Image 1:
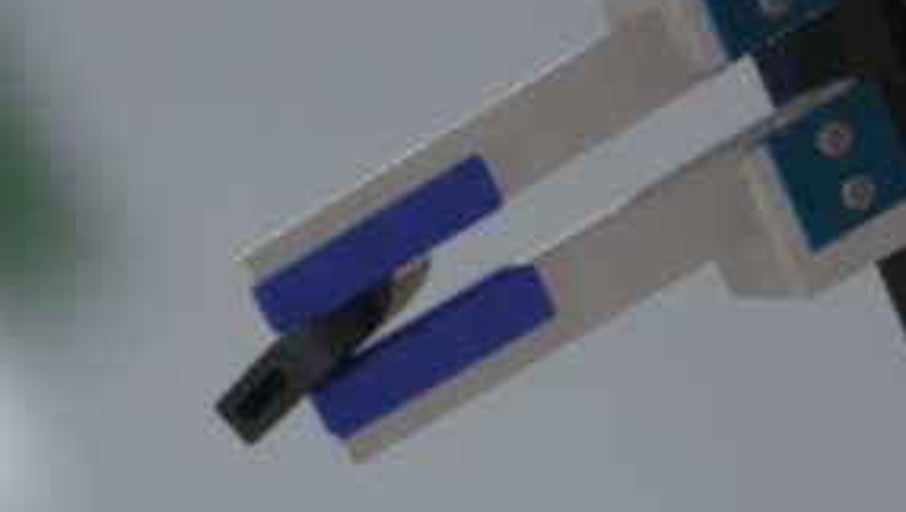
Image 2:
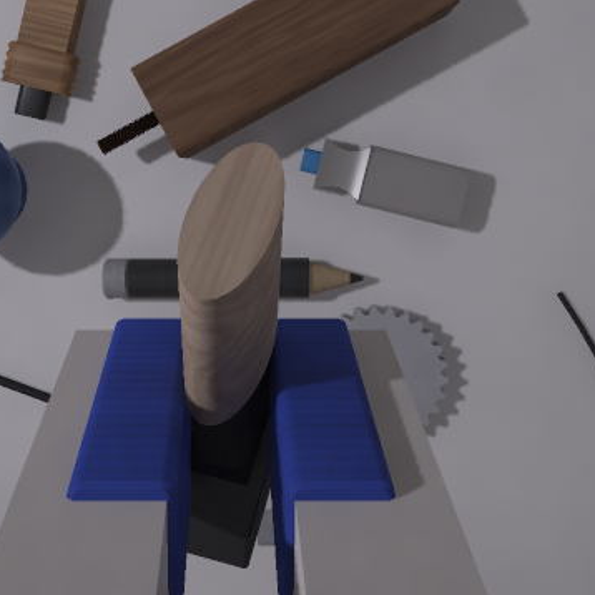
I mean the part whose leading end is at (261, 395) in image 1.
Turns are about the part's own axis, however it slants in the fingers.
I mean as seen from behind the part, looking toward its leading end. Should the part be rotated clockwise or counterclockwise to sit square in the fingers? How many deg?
Counterclockwise, 16°

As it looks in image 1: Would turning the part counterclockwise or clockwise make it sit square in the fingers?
Clockwise

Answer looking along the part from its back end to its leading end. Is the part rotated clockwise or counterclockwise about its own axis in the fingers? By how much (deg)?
Clockwise, 16°
